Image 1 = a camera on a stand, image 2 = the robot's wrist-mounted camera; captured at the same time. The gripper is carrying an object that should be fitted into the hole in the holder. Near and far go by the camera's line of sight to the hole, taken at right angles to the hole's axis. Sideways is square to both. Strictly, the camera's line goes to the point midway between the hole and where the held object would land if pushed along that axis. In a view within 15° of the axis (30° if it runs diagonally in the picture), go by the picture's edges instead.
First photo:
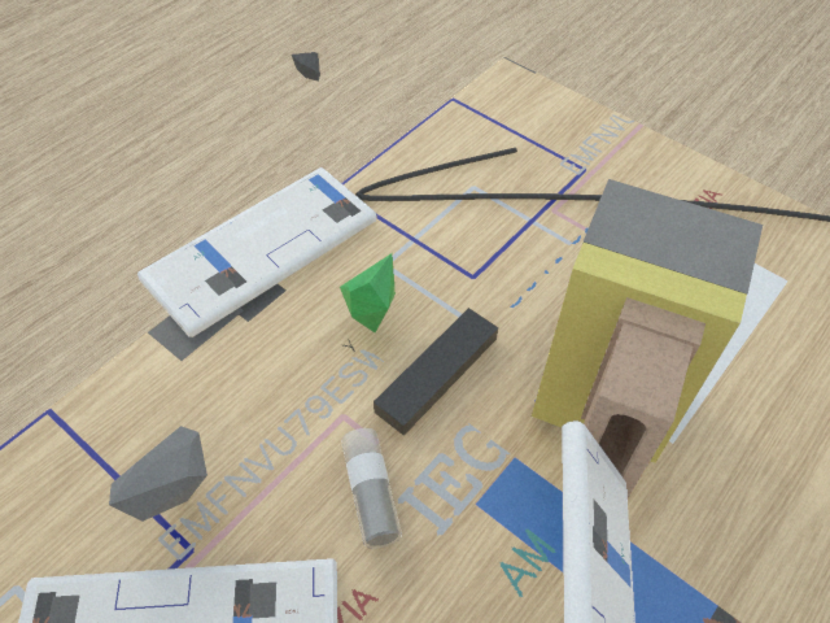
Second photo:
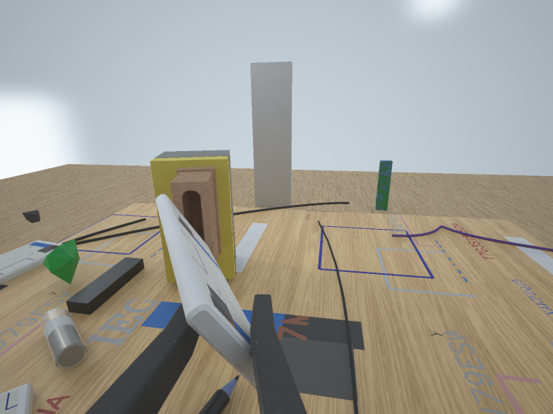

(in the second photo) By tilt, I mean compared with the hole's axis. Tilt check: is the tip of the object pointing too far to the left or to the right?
left

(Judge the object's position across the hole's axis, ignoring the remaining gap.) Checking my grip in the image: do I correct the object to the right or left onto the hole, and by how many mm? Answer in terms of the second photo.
Right, 9 mm

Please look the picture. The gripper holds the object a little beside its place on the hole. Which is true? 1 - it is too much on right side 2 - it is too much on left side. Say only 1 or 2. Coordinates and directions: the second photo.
2

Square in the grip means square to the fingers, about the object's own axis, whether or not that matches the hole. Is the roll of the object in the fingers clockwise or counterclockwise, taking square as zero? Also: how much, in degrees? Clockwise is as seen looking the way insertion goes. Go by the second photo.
counterclockwise, 29 degrees

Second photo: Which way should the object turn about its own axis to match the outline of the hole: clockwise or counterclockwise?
clockwise

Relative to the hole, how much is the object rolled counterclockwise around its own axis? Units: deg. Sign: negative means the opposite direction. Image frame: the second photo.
29

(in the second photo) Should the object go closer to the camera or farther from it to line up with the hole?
Farther

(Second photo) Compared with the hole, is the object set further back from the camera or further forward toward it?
Further forward
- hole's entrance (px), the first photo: [612, 456]
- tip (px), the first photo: [595, 454]
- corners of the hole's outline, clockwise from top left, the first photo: [613, 412], [648, 425], [611, 494], [581, 482]
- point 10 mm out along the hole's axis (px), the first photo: [605, 478]
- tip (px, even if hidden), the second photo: [183, 225]
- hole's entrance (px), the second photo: [194, 230]
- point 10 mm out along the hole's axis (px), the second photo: [192, 235]
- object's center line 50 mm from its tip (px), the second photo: [196, 254]
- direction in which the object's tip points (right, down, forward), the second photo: [-0.41, -0.30, 0.86]
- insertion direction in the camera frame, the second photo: [-0.12, -0.32, 0.94]
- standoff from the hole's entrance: 5 mm
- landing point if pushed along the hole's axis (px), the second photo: [184, 222]
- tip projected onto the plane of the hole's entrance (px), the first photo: [599, 442]

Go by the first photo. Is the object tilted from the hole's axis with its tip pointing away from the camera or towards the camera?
towards

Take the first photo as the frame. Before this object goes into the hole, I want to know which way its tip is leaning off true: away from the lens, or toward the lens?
Toward the lens

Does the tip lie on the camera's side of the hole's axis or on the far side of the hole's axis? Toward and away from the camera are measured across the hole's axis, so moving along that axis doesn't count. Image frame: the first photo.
camera's side

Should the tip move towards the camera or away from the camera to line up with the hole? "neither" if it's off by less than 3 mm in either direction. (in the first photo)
away

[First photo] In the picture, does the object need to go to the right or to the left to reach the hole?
It needs to go to the right.

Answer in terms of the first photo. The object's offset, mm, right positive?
-6 mm
